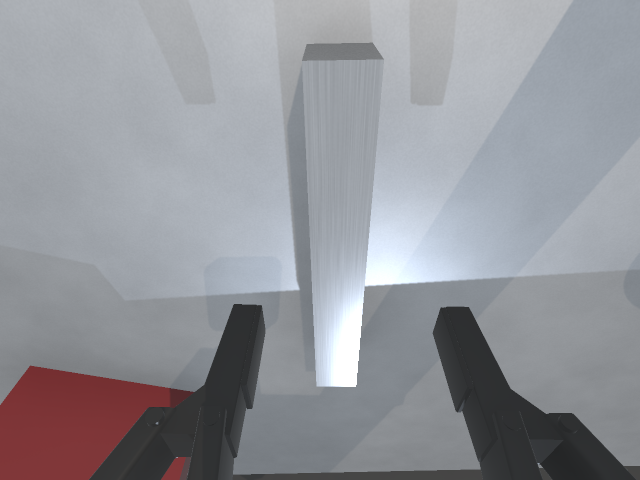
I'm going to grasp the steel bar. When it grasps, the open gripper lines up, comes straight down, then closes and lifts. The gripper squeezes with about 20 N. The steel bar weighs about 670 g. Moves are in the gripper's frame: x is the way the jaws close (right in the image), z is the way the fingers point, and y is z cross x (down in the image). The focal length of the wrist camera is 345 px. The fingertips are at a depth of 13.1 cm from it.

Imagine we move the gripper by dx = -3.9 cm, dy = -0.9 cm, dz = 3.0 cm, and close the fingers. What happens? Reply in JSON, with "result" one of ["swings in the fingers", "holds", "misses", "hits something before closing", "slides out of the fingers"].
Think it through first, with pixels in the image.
Open fingertips: (183, 249) and (333, 250)
Their height above the table: 0.8 cm
Way in: a finger hits the steel bar at (335, 267).
Answer: {"result": "hits something before closing"}

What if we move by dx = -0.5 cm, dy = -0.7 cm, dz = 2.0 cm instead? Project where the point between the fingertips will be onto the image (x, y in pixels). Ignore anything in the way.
(335, 269)
